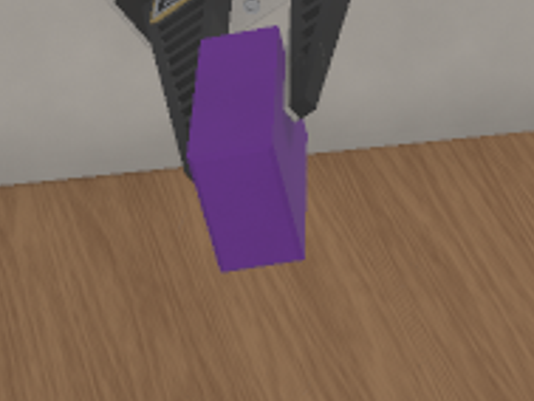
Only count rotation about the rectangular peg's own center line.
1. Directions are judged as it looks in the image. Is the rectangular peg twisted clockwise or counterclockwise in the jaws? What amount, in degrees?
clockwise, 24°
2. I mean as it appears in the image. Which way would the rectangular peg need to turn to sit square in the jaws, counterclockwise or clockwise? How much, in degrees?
counterclockwise, 24°
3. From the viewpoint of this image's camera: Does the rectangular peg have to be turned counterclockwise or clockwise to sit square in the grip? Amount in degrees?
counterclockwise, 24°
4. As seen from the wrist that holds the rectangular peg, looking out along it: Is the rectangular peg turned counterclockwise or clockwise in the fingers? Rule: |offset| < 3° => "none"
counterclockwise
